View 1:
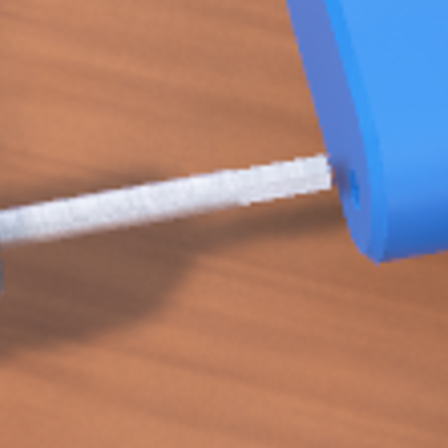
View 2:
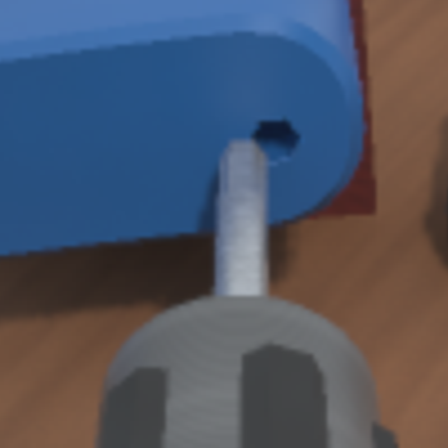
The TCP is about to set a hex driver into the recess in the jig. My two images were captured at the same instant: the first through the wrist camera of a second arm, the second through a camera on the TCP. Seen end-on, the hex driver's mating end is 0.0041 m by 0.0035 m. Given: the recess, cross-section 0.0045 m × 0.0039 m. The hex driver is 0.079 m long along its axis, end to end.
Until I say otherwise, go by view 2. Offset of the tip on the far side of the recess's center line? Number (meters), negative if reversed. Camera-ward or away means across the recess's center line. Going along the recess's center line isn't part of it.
0.0005
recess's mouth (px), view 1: (354, 188)
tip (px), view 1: (328, 171)
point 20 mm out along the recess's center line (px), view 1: (167, 222)
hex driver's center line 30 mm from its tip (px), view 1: (48, 221)
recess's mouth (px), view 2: (274, 141)
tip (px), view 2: (243, 157)
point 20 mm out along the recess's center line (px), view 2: (276, 251)
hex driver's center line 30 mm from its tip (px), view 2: (240, 341)
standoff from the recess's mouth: 0.0021 m
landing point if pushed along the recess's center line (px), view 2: (243, 147)
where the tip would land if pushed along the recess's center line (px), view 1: (348, 168)
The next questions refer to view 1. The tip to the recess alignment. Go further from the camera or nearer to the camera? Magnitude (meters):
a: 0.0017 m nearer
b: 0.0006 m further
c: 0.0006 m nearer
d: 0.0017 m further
a
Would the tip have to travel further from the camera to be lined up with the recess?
no
